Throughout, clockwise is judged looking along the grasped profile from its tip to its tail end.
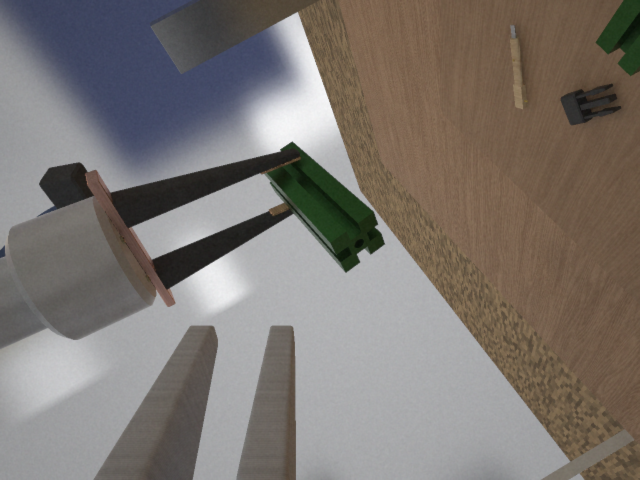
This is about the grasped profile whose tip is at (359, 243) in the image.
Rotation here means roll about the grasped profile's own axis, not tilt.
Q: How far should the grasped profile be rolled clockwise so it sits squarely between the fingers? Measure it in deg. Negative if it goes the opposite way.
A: 13
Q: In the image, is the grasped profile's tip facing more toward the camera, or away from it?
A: toward
